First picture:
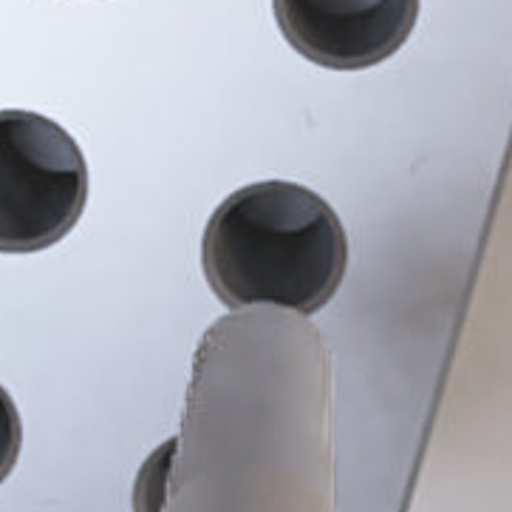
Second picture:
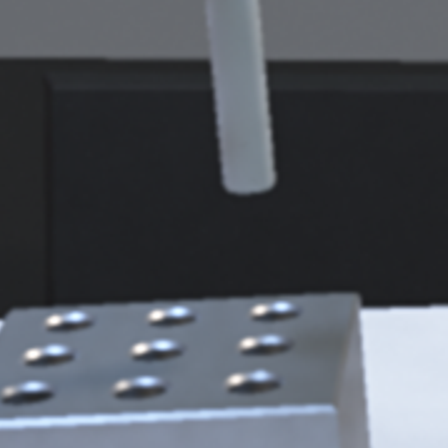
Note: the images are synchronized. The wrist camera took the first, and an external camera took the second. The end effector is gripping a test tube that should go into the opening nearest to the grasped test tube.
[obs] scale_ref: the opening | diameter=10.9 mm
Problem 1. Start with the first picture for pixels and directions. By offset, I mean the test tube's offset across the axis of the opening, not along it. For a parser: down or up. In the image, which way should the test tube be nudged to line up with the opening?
up
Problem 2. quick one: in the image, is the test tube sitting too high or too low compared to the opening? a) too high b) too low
b
